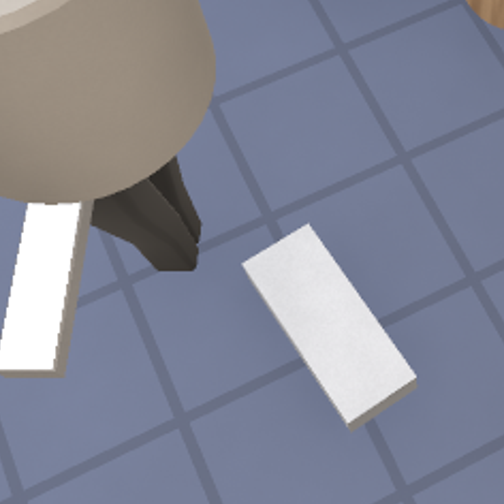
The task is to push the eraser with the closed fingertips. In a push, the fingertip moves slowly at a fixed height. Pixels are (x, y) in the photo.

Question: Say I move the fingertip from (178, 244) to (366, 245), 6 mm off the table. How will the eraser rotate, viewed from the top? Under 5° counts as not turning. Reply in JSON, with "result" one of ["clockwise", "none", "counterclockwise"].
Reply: {"result": "clockwise"}
